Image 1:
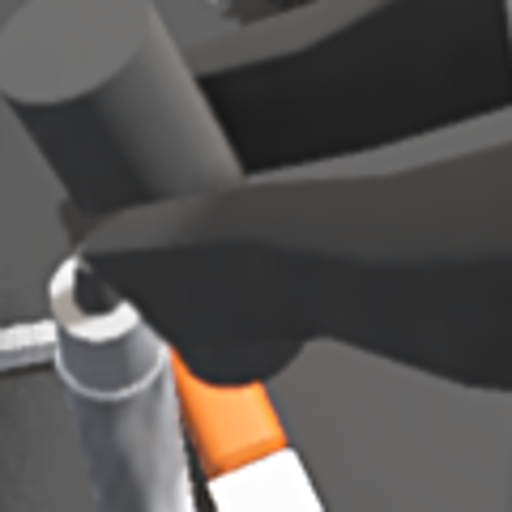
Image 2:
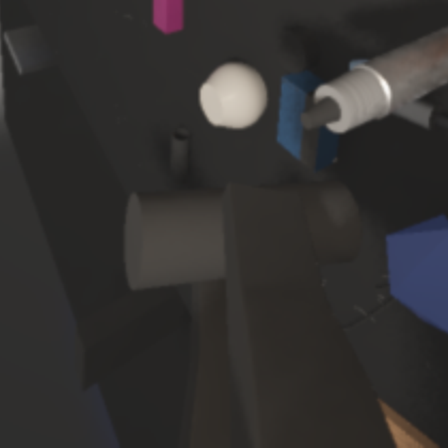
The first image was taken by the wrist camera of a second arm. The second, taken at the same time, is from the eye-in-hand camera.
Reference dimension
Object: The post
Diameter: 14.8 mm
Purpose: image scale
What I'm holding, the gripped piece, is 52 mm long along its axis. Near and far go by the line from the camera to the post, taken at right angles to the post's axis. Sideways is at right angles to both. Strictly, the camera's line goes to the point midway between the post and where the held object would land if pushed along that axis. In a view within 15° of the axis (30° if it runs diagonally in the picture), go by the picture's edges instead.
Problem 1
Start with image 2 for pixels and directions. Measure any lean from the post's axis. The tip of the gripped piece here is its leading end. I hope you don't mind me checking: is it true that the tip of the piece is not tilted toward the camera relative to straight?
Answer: No

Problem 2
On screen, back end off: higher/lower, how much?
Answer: Higher, 20.0°

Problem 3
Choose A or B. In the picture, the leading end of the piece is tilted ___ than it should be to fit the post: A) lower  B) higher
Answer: A

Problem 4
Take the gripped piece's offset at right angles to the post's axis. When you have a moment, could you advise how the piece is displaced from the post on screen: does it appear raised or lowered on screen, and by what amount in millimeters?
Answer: Lowered, 24 mm
